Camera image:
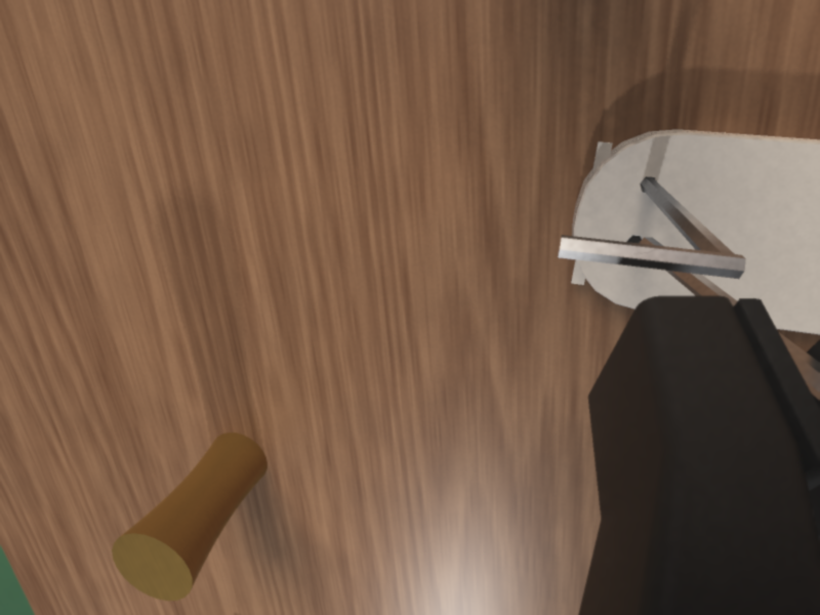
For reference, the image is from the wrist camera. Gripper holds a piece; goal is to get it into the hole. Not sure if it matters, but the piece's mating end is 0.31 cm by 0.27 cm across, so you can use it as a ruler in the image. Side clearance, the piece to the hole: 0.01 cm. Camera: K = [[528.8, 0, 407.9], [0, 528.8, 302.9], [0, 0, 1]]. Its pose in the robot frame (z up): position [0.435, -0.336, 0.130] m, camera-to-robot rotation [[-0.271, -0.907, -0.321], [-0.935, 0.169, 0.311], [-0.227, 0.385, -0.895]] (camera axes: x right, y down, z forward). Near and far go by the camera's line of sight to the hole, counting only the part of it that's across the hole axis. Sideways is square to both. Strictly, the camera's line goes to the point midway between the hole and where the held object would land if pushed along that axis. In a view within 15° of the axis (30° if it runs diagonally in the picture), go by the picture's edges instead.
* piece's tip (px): [646, 243]
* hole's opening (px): [635, 242]
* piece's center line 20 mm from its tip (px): [698, 284]
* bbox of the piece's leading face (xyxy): [638, 236, 653, 249]
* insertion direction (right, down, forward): [0.23, -0.38, 0.89]
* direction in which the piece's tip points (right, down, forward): [0.00, -0.43, 0.90]
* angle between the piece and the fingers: 26°
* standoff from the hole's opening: 17.9 mm
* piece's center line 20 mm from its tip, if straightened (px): [668, 279]
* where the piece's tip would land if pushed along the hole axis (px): [632, 220]

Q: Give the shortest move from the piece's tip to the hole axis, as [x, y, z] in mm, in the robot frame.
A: [-5.1, 0.0, 0.0]

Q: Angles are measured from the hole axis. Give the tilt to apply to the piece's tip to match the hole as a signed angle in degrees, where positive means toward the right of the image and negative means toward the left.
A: +9°

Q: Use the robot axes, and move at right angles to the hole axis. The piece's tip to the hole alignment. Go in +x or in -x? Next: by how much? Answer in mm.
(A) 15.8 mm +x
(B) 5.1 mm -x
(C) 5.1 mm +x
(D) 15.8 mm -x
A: B

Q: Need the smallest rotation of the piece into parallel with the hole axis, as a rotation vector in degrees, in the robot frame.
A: [-12, 6, 0]

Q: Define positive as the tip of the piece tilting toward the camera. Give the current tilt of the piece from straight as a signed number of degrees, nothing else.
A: 9

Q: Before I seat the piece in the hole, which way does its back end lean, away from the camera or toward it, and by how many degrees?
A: Away from the camera, by 9 degrees.

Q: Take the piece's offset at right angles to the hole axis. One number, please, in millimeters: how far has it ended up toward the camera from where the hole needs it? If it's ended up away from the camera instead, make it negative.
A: +4.8 mm

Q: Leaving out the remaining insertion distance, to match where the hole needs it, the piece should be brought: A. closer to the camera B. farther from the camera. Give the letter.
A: B
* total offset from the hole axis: 5.1 mm
